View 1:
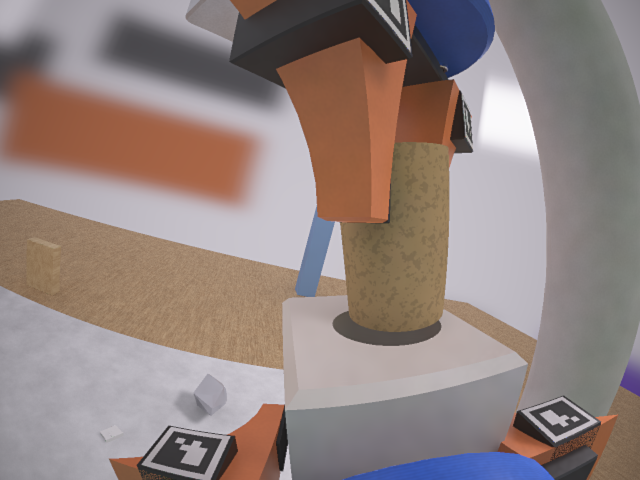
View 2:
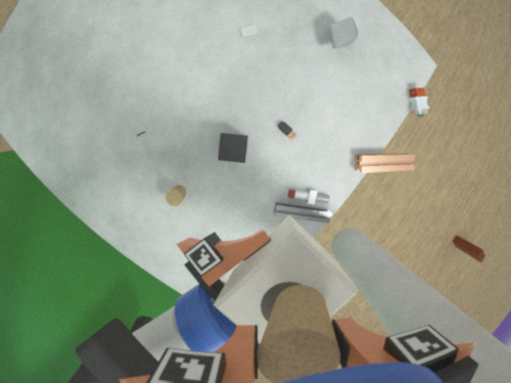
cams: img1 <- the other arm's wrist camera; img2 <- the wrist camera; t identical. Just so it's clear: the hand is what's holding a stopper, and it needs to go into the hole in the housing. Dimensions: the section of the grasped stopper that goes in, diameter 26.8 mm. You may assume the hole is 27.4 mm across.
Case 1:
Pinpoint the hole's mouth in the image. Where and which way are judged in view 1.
(387, 322)

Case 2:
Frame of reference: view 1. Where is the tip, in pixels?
(395, 310)

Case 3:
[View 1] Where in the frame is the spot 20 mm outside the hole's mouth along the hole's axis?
(389, 242)

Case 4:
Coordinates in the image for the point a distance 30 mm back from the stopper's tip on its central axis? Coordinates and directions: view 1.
(393, 194)

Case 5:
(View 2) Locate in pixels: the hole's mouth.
(288, 306)

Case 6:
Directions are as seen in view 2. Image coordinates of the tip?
(300, 307)

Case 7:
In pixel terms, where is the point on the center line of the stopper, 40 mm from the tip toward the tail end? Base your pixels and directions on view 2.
(297, 360)

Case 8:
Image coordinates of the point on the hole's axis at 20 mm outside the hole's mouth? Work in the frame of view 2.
(289, 328)

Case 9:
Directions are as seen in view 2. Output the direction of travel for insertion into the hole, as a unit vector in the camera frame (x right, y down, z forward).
[0.09, -0.01, 1.00]

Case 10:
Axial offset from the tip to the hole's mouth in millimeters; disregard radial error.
2 mm

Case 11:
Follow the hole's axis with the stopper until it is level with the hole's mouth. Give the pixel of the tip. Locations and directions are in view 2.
(299, 306)

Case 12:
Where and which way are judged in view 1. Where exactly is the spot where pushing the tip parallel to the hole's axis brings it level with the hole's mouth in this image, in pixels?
(395, 316)

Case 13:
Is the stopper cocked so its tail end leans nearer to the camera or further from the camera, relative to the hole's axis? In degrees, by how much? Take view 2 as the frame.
nearer, 1°

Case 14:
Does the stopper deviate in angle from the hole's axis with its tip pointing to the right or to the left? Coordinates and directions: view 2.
right

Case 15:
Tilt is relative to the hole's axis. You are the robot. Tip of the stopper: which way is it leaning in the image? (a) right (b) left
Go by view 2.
a
